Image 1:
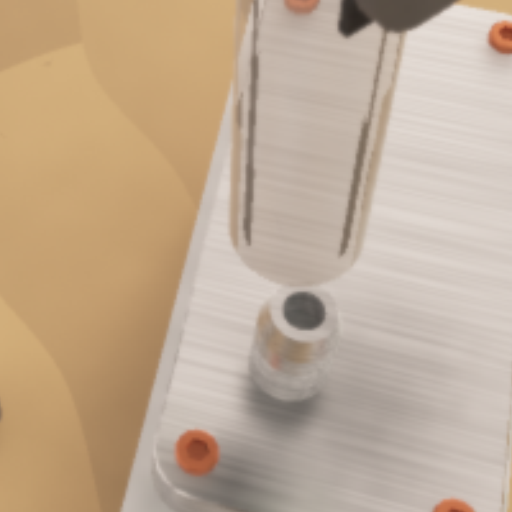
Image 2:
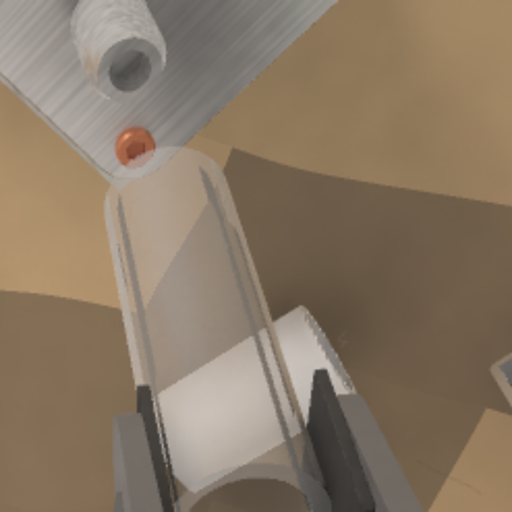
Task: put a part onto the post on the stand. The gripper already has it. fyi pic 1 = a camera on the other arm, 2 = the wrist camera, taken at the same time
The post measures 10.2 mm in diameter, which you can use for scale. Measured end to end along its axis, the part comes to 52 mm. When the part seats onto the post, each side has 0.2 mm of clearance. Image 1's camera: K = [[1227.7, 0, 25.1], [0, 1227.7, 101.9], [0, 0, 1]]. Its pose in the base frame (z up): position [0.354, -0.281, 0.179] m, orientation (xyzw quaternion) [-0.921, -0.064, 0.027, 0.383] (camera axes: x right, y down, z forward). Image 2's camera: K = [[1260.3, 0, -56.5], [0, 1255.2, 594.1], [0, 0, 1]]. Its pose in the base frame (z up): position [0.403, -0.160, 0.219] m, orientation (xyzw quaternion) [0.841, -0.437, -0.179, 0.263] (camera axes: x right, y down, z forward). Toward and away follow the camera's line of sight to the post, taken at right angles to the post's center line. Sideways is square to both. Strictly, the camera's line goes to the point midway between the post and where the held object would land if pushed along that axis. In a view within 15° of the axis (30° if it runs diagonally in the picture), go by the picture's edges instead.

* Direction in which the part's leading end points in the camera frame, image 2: [-0.01, -0.73, 0.69]
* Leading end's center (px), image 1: (296, 229)
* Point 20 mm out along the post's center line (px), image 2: (161, 143)
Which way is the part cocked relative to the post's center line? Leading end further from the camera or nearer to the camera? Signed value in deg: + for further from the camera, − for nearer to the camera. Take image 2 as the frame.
-1
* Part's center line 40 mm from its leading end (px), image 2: (224, 434)
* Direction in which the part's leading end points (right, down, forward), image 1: [0.12, 0.60, 0.79]
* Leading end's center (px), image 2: (165, 203)
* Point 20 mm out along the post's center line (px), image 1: (328, 228)
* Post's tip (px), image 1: (304, 311)
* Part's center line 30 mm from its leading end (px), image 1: (317, 41)
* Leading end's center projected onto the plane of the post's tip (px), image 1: (270, 330)
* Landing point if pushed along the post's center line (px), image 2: (128, 110)
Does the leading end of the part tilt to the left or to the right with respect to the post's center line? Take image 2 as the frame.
Right
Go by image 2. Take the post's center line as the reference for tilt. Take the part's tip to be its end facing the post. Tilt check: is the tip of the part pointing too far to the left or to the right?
right
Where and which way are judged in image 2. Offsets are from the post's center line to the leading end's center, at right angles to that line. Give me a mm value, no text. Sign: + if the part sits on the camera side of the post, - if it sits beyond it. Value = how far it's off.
-4.4
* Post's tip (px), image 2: (130, 71)
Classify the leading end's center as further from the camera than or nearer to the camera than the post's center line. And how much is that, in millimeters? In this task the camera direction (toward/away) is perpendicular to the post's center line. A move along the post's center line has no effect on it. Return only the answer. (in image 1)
Nearer, 3.7 mm
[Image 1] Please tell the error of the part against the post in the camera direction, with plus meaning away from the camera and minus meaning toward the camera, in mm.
-3.7 mm
